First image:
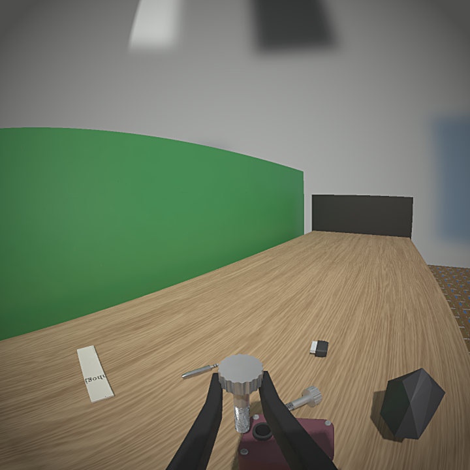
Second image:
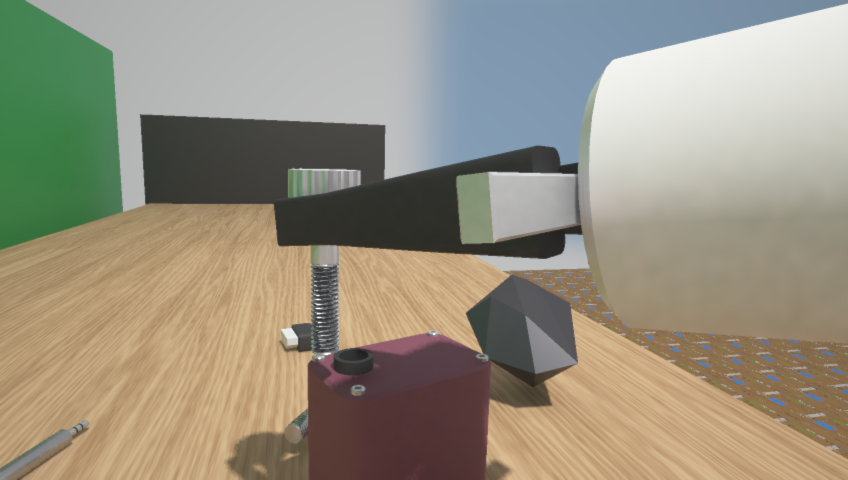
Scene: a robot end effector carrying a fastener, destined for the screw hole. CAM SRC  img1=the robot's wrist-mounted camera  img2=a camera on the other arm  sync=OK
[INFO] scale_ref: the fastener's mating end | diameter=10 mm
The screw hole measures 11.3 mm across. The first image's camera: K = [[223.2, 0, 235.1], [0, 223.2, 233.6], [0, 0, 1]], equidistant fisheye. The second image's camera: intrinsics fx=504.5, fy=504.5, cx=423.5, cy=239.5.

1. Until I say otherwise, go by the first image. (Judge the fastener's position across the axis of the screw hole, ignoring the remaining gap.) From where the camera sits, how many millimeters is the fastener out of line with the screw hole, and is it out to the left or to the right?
14.5 mm, to the left
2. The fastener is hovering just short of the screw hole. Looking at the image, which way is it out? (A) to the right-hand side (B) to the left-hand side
B
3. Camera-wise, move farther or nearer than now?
Farther
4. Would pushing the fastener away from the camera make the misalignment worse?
No
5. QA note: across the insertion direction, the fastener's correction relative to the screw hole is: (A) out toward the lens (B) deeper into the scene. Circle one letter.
B
